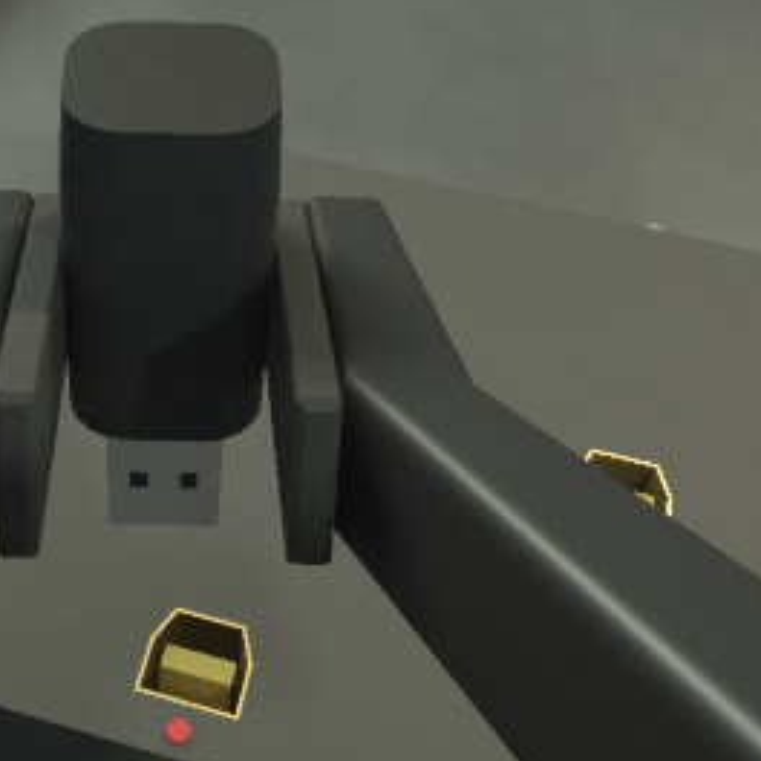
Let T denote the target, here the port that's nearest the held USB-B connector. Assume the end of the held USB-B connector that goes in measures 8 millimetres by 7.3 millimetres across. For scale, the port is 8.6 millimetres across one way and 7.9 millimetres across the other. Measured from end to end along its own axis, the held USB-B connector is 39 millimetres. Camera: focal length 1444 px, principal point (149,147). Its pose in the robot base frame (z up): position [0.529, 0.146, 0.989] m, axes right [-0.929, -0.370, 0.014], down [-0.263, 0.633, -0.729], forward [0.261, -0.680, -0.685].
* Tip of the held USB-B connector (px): (163,485)
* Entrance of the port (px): (198,660)
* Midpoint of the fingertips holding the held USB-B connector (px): (168,262)
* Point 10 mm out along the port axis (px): (203,601)
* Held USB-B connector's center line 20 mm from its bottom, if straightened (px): (169,312)
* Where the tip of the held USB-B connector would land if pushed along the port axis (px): (157,657)

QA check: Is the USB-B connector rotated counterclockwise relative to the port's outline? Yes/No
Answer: Yes

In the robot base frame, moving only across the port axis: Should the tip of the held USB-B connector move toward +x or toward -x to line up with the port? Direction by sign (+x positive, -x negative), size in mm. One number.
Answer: -3.4

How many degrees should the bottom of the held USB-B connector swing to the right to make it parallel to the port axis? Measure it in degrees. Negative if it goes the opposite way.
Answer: -1

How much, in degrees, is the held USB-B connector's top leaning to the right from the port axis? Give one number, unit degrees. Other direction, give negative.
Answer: -1

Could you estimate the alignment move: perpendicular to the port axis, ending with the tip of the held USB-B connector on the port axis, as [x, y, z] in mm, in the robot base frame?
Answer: [-3.4, -1.2, 0.0]

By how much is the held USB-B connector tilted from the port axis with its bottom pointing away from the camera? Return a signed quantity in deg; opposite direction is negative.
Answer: -2

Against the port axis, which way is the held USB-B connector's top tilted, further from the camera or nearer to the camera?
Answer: Further

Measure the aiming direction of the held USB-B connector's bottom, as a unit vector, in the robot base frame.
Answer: [-0.02, 0.03, -1.00]
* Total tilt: 2 degrees
